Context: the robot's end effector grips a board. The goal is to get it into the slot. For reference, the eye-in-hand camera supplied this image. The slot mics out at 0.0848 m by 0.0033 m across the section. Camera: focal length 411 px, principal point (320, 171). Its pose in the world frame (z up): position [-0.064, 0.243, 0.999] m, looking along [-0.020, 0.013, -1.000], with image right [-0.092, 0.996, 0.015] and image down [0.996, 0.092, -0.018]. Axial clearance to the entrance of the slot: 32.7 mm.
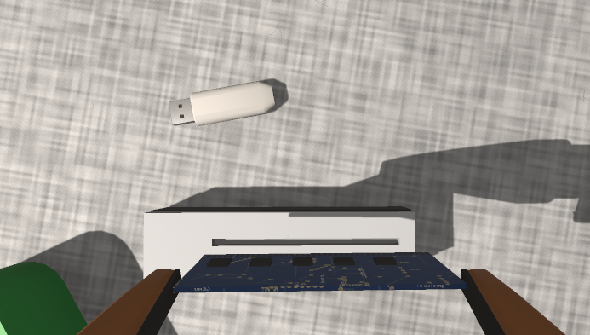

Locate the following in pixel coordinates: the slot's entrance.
(306, 242)
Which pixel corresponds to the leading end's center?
(317, 255)
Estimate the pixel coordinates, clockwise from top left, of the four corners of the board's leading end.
(210, 254), (423, 252), (422, 256), (210, 258)
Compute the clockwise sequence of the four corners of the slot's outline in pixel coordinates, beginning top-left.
(212, 238), (398, 237), (398, 245), (212, 246)
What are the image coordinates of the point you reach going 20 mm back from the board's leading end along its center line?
(319, 270)
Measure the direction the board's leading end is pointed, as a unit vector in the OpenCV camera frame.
[-0.04, -0.05, 1.00]
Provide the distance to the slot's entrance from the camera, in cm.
18.9 cm
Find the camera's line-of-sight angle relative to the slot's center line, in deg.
8.8
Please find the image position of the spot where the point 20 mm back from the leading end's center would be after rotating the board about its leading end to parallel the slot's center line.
(318, 266)
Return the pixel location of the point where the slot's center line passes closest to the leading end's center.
(304, 255)
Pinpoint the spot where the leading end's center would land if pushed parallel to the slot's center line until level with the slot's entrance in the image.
(317, 241)
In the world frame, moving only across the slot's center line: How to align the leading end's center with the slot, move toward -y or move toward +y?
-y
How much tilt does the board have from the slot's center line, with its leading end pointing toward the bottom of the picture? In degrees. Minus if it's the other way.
-3.7
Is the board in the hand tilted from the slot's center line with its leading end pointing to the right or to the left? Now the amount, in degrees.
1.3° left
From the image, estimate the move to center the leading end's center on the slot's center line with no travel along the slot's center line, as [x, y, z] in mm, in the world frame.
[0.5, -5.1, 0.0]
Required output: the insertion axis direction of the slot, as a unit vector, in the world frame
[0.00, 0.00, -1.00]
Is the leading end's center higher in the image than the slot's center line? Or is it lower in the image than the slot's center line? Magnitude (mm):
0.1 mm higher
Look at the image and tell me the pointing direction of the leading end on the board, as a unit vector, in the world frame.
[-0.06, -0.03, -1.00]
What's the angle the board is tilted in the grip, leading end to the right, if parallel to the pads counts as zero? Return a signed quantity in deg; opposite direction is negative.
-2.1
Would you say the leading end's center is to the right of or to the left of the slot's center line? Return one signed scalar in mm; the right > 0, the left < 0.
5.1
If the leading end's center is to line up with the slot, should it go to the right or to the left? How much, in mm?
5.1 mm left
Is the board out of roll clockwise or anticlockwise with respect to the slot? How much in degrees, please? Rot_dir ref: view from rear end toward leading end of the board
0.0°
